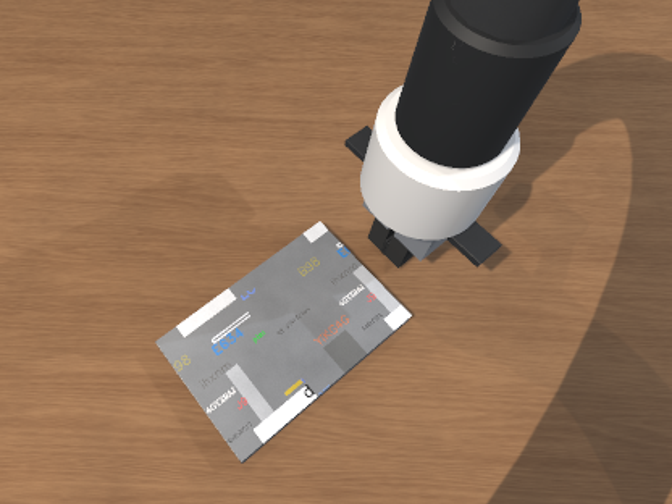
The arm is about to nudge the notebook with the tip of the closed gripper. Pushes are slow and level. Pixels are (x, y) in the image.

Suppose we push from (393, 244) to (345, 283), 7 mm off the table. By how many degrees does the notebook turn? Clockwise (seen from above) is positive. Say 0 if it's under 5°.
0
